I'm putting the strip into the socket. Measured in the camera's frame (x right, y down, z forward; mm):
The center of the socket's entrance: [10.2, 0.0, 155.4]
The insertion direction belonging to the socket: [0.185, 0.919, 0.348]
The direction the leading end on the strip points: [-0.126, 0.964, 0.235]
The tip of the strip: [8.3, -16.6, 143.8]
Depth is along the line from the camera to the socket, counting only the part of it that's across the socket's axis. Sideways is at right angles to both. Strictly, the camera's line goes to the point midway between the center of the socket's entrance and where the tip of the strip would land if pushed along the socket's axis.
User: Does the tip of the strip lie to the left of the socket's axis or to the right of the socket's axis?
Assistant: right
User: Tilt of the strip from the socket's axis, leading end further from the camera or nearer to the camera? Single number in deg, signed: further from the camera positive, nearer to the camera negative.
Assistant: -7.4
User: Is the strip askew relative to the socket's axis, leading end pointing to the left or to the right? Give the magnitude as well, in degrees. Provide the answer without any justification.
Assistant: 17.8 deg left
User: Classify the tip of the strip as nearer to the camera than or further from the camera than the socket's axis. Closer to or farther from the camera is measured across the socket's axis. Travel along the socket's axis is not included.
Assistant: nearer
